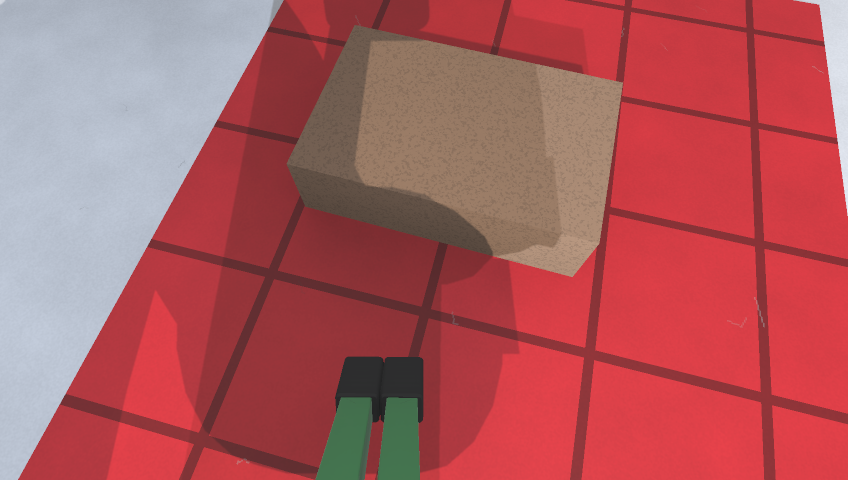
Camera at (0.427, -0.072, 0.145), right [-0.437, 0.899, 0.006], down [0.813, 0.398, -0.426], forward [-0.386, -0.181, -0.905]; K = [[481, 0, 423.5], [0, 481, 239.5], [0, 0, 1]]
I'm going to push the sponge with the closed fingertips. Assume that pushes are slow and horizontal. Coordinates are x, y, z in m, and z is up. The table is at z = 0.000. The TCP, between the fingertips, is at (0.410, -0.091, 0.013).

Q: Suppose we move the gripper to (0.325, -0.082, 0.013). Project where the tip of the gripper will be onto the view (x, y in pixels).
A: (526, 148)

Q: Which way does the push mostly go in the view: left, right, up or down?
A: up

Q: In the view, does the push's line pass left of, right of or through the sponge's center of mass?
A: Right of it

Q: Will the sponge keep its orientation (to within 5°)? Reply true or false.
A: false
